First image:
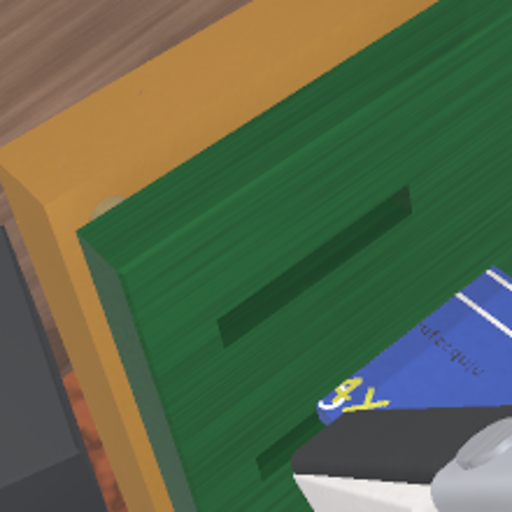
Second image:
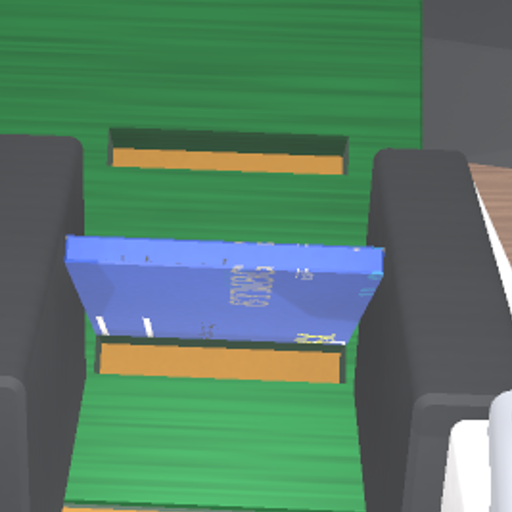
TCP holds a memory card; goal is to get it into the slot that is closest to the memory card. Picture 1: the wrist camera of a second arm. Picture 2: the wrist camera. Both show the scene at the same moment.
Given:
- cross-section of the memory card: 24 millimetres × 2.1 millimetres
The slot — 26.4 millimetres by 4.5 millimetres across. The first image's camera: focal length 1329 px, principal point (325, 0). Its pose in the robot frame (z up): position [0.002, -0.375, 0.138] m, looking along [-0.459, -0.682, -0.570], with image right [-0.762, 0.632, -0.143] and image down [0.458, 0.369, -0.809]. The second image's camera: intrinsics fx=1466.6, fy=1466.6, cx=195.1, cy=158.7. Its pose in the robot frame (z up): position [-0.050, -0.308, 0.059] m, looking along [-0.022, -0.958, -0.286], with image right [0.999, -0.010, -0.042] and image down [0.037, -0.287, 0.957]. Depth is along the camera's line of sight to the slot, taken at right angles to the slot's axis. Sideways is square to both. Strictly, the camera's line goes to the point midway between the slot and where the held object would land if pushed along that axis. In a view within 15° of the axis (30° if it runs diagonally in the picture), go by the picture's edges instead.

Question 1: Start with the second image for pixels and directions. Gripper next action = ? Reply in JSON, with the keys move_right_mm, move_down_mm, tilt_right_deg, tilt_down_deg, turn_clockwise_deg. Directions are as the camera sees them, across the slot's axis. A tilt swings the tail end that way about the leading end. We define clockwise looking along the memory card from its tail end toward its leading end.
{"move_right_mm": 0.0, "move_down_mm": 0.5, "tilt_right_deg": 0, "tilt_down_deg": 0, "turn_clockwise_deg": 0}
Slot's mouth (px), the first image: (319, 263)
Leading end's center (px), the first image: (408, 338)
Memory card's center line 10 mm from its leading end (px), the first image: (479, 395)
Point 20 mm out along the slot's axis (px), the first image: (450, 368)
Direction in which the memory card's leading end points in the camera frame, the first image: [-0.63, -0.37, 0.68]
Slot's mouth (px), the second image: (220, 357)
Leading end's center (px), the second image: (221, 329)
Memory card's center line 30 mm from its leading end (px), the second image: (224, 260)
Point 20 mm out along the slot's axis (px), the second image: (221, 322)
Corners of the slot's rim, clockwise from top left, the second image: (96, 330), (346, 340), (345, 383), (93, 373)
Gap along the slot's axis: 14 mm
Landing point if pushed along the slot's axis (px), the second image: (220, 352)
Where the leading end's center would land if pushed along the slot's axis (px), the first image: (320, 267)
